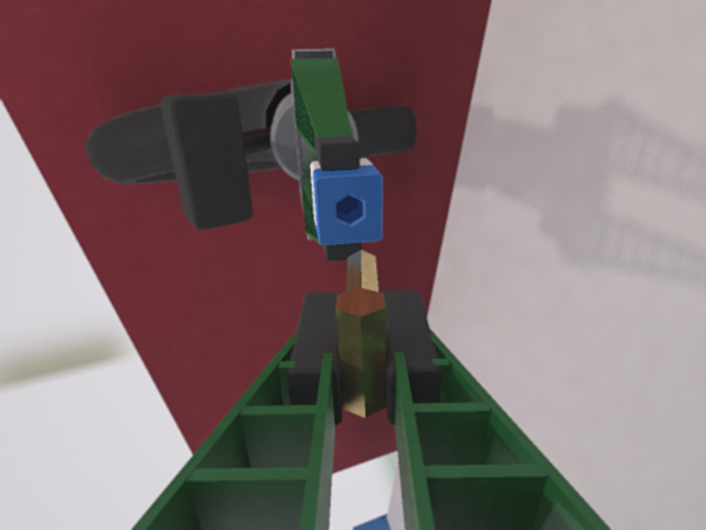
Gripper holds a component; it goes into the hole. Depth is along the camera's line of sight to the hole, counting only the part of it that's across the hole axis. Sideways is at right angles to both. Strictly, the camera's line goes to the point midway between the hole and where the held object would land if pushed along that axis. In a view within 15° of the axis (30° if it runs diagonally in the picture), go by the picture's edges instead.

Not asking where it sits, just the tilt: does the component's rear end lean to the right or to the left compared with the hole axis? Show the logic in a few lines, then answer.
Tip at (361, 263)
50 mm back along its center line: (364, 387)
If it were straight, that would be at (408, 384)
The difference has a component of 41.9 px to the left
At about 5.59 px/mm, that's 41.9 / 5.59 = 7.5 mm
Its rear end leans asin(7.5 / 50) = 9° that way, so its tip points to the right
=> left
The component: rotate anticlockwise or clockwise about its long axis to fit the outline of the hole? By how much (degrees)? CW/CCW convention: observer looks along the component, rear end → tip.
1° clockwise
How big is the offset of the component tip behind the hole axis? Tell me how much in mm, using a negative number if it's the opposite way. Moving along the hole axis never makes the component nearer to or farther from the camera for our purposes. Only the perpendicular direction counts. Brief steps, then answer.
Tip at (361, 263), hole at (350, 210)
Gap along the axis ≈ 21.0 mm
Pushed straight in, it lands at (351, 236)
Its miss has a component of 24.0 px away from the viewer
Scale that way ≈ 2.84 px/mm
Offset = 24.0 / 2.84 = 8.5 mm
=> +8.5
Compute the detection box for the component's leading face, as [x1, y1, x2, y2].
[349, 251, 373, 274]
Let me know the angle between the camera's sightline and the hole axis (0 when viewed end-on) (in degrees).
20
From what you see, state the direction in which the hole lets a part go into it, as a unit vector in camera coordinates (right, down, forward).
[-0.16, -0.43, 0.89]
